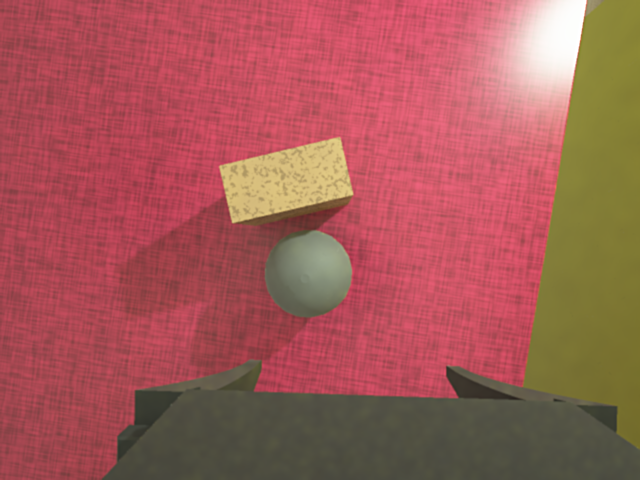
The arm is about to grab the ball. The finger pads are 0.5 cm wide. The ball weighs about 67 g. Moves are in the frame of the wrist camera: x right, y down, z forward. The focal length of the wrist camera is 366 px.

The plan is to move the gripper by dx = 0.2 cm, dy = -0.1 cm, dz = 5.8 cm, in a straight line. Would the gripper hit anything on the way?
No

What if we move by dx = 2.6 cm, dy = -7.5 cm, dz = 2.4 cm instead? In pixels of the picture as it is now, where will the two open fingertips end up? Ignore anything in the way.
(323, 191) and (483, 194)

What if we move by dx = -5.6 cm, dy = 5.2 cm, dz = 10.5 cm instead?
(206, 388) and (314, 391)

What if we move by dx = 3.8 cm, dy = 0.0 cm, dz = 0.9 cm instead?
(351, 358) and (526, 363)

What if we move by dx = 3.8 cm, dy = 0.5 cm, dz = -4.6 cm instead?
(366, 437) and (634, 447)

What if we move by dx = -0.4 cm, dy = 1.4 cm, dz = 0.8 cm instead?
(255, 390) and (429, 396)

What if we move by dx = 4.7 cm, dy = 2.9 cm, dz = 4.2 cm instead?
(362, 392) and (508, 397)

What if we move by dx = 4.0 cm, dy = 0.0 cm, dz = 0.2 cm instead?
(357, 363) and (540, 368)

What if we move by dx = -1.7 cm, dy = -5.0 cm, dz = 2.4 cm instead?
(234, 245) and (393, 248)
